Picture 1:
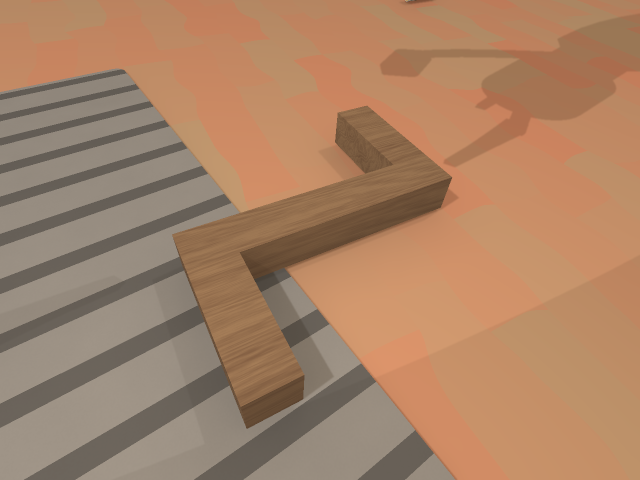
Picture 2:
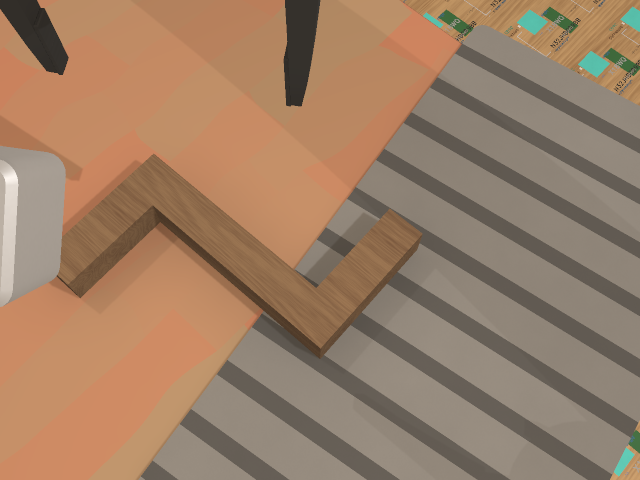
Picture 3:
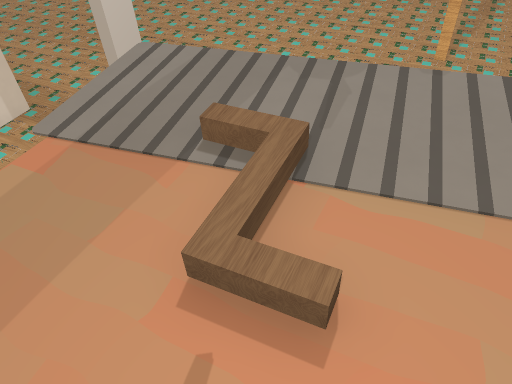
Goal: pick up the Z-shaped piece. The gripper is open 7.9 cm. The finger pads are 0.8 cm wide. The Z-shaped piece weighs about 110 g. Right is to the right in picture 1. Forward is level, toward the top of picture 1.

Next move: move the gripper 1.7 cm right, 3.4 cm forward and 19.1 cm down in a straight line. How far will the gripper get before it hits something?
About 18.7 cm
